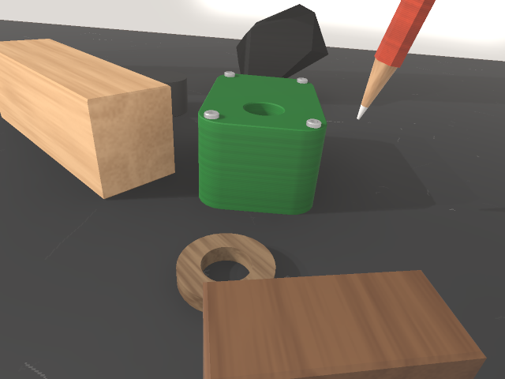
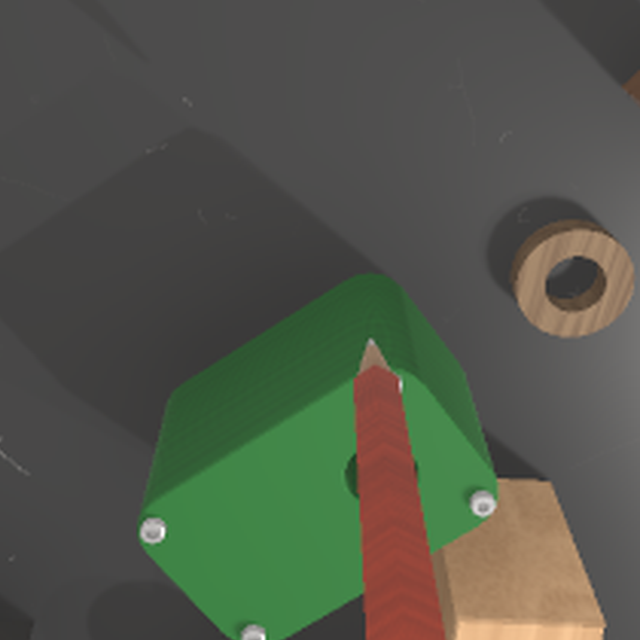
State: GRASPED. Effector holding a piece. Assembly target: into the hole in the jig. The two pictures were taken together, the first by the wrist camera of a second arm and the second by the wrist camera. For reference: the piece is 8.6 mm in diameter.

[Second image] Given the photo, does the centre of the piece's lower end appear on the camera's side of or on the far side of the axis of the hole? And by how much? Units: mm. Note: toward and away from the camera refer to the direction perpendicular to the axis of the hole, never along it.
36.3 mm to the camera's side
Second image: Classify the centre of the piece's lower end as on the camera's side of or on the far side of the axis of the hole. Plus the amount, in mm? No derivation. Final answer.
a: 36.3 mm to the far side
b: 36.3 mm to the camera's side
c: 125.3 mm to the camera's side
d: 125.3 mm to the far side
b
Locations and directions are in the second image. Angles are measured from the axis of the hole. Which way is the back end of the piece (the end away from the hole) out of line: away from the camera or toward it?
Toward it
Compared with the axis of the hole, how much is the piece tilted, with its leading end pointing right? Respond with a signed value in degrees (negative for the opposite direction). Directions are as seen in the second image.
0.6
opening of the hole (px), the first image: (264, 108)
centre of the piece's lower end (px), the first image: (358, 118)
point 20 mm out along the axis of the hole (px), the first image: (268, 53)
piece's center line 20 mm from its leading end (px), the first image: (387, 60)
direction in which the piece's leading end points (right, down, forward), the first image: [-0.29, 0.76, 0.58]
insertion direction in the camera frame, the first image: [-0.08, 0.86, 0.51]
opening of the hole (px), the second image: (380, 476)
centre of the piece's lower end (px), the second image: (370, 340)
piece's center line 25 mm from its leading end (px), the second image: (378, 406)
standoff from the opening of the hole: 5.1 mm
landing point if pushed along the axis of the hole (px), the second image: (368, 324)
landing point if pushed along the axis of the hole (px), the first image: (354, 133)
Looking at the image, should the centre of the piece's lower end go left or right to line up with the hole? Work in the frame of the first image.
left
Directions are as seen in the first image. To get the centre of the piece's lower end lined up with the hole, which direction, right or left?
left
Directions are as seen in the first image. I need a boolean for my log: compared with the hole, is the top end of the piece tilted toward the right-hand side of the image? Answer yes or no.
yes
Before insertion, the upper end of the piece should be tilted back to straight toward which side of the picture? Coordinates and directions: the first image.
Left
